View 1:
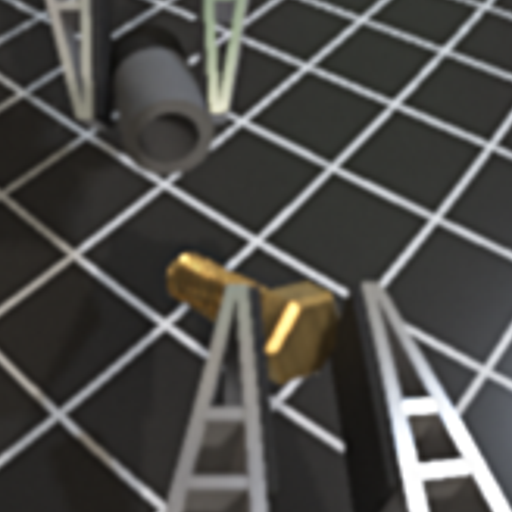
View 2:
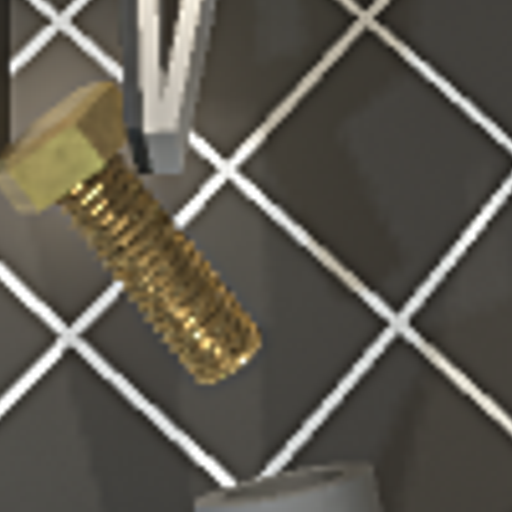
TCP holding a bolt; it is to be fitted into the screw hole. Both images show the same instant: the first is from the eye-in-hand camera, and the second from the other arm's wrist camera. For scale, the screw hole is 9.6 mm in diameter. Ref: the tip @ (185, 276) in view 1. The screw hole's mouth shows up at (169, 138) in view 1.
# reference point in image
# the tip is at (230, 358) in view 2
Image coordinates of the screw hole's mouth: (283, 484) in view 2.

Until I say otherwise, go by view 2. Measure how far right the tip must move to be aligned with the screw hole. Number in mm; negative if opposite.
+2.3
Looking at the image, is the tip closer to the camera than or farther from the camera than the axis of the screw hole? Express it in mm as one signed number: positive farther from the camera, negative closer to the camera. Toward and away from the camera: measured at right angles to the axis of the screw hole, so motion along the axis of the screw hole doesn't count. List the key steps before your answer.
View 2: tip at (230, 358), screw hole at (283, 484)
View 1: tip at (185, 276), screw hole at (169, 138)
Let g be the gap along the axis, d the offset away from view 2's camera, and s the offset to the right in view 2
s ≈ -2.3 mm
In view 2 it looks 12.7 mm out along the axis: 0.99 g + 0.14 d = 12.7
In view 1 it looks 22.1 mm out along the axis: 0.57 g + 0.78 d - 0.25 s = 22.1
Solving: g = 10.0 mm, d = 20.3 mm
Answer: +20.3
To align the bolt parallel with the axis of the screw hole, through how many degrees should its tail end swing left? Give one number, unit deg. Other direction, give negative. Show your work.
Tip at (230, 358)
20 mm back along its center line: (101, 194)
If it were straight, that would be at (187, 152)
The difference has a component of 89.5 px left
At about 10.76 px/mm, that's 89.5 / 10.76 = 8.3 mm
Its tail end leans asin(8.3 / 20) = 25° that way, so its tip points right
Answer: -25
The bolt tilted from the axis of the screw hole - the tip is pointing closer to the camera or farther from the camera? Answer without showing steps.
farther
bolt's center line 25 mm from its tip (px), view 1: (293, 332)
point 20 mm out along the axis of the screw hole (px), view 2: (232, 235)
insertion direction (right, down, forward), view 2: [0.19, 0.96, -0.19]
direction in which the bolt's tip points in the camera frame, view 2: [0.61, 0.78, 0.10]
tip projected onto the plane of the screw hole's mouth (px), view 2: (250, 460)
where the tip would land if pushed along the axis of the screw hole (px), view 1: (175, 236)
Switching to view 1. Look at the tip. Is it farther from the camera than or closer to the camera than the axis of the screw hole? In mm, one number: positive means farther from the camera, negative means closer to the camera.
+20.1
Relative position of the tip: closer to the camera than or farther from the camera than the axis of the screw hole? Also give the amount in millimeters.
farther, 20.1 mm
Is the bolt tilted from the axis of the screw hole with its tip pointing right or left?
left
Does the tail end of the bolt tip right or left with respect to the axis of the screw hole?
right
